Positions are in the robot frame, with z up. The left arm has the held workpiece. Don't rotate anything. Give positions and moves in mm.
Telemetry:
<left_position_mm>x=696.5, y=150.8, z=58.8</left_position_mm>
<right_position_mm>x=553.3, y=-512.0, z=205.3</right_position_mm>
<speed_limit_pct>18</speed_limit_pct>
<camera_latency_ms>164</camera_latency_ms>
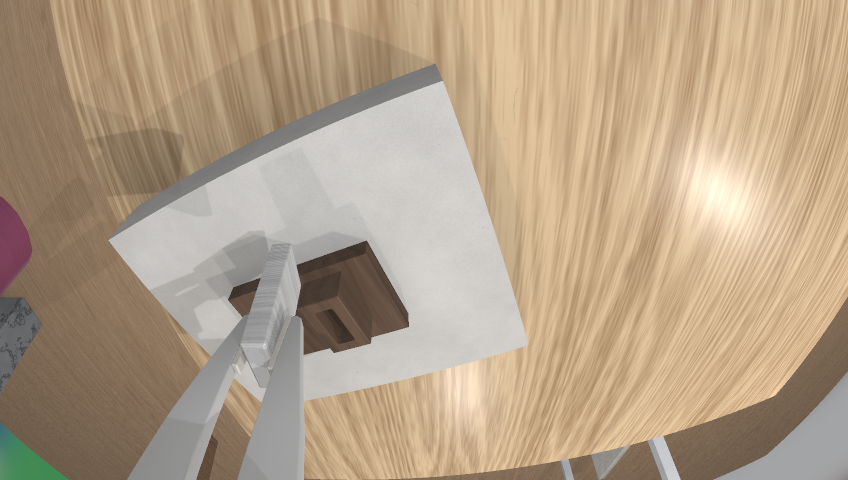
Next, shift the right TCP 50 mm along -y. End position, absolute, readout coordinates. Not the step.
x=553.3, y=-562.0, z=205.3
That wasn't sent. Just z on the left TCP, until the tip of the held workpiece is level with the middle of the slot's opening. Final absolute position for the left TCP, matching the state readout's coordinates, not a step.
x=696.5, y=150.8, z=56.8
